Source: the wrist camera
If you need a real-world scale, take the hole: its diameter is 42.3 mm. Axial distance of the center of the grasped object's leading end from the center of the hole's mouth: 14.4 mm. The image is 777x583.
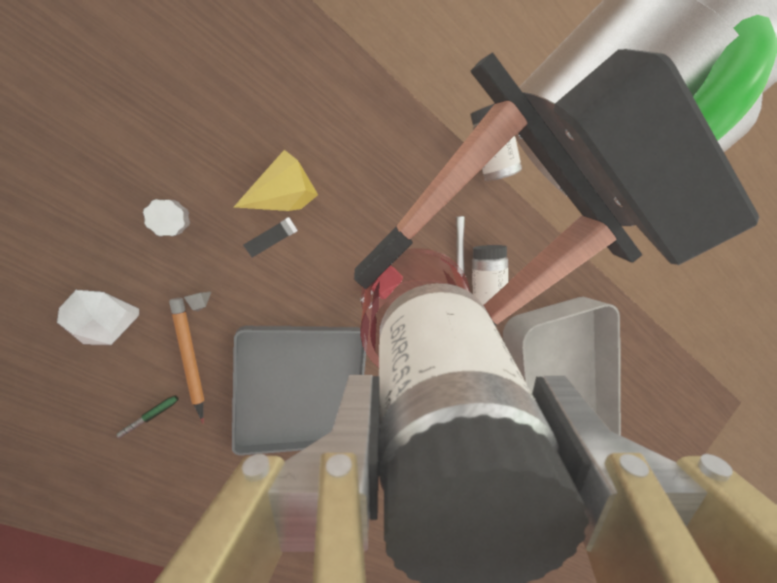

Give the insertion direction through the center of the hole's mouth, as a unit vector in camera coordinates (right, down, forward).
[0.00, -0.45, 0.89]
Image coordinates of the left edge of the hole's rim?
(371, 342)
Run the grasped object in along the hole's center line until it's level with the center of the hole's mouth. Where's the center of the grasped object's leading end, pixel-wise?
(429, 311)
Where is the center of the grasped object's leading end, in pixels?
(433, 330)
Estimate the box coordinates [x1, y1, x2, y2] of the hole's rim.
[370, 289, 471, 374]
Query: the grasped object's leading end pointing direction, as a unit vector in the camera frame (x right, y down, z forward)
[-0.02, -0.43, 0.90]
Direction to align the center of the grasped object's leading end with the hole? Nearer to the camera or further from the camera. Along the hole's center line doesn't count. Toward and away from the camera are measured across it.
Further
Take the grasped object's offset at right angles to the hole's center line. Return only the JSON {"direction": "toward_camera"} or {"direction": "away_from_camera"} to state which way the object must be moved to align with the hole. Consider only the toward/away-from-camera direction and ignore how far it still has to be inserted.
{"direction": "away_from_camera"}
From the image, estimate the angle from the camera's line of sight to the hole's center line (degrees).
34 degrees
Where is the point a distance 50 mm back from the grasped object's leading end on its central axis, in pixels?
(460, 438)
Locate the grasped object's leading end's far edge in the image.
(440, 369)
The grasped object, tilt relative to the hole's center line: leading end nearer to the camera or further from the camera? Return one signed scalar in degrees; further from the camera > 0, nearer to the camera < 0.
1
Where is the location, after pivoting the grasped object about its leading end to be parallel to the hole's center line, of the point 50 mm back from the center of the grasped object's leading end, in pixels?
(457, 441)
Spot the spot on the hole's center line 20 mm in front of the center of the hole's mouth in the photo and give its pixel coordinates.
(425, 364)
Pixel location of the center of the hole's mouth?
(420, 334)
